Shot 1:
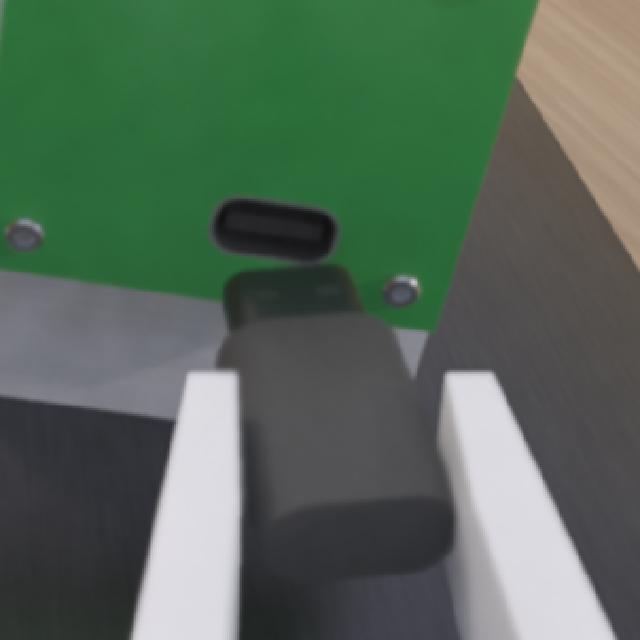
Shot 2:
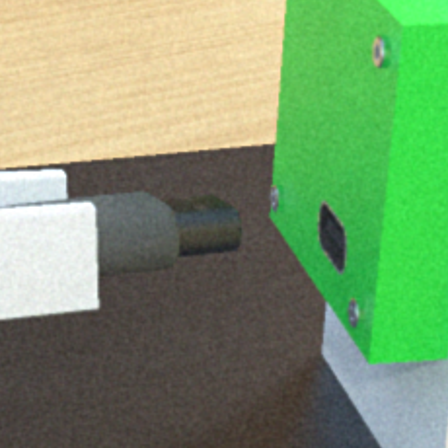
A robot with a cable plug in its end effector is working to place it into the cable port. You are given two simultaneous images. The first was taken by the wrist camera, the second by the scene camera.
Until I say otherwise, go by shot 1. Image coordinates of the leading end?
(287, 291)
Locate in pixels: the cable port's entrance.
(274, 230)
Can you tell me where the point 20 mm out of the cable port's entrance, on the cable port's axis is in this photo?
(283, 336)
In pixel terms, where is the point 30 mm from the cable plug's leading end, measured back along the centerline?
(348, 496)
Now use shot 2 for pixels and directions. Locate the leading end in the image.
(224, 222)
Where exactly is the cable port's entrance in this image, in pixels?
(332, 237)
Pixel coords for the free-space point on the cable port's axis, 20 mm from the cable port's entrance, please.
(201, 244)
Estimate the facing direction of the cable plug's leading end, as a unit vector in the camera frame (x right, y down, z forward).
[0.95, -0.13, 0.29]
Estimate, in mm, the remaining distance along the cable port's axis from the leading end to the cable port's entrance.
16.6 mm
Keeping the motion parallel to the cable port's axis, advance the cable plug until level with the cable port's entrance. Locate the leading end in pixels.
(334, 216)
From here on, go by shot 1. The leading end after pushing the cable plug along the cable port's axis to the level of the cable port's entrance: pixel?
(279, 206)
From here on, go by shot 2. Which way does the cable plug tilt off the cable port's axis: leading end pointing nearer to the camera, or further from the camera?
Further
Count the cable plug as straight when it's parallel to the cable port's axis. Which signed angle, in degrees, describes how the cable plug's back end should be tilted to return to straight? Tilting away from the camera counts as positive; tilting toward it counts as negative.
+7°
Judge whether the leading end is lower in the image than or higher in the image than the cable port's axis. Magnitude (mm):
Higher, 2.9 mm
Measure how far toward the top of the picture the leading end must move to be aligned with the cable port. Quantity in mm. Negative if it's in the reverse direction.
-2.9
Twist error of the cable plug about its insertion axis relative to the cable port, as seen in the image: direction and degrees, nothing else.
counterclockwise 10°
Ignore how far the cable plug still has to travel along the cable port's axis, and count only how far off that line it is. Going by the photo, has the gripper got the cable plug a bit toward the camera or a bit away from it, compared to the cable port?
A bit toward the camera, 1.2 mm.
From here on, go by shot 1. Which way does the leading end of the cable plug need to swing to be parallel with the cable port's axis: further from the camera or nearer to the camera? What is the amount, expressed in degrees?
Further, 2°
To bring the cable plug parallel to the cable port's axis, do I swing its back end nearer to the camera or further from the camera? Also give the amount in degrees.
Nearer, 2°
